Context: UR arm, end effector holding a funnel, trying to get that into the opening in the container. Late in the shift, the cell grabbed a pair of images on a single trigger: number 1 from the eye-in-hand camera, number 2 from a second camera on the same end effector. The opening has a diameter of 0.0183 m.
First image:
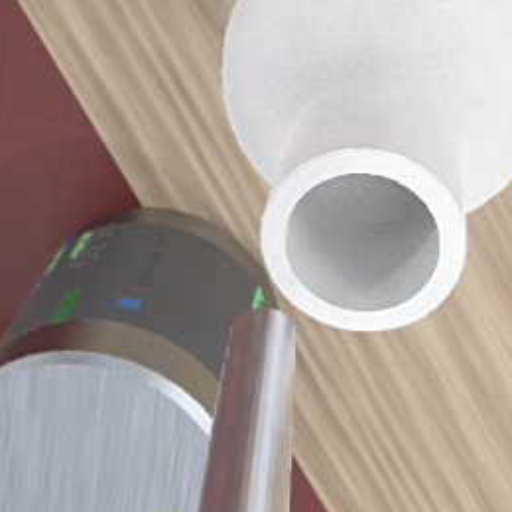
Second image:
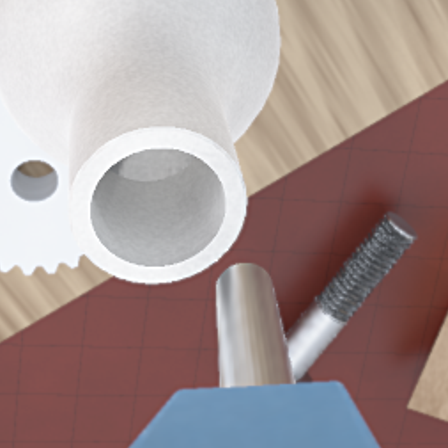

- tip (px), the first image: (263, 334)
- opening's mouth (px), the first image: (361, 244)
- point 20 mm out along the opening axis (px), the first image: (349, 332)
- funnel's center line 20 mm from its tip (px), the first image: (247, 466)
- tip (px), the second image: (244, 288)
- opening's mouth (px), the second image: (158, 208)
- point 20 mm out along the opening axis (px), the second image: (169, 294)
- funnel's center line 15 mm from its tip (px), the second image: (254, 360)
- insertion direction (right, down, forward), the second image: [-0.17, -0.38, 0.91]
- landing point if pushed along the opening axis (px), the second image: (223, 199)
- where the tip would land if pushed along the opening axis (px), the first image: (287, 242)

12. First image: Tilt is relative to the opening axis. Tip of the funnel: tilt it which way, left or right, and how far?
4° to the right

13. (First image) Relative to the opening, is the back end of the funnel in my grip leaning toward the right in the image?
Yes

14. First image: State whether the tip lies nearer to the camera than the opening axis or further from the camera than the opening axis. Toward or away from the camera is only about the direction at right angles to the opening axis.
further

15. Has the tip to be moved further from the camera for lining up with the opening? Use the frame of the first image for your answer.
no

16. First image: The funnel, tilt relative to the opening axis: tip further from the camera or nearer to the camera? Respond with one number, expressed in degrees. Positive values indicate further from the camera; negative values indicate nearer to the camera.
-4

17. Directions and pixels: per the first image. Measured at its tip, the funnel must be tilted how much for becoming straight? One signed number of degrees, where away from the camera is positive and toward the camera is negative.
+4°

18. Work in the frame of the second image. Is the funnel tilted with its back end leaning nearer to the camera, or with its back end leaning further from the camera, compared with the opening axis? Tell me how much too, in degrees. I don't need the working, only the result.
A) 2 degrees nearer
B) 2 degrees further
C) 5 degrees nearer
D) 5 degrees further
C

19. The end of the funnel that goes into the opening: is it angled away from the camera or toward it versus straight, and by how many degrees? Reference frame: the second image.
Away from the camera, 5°
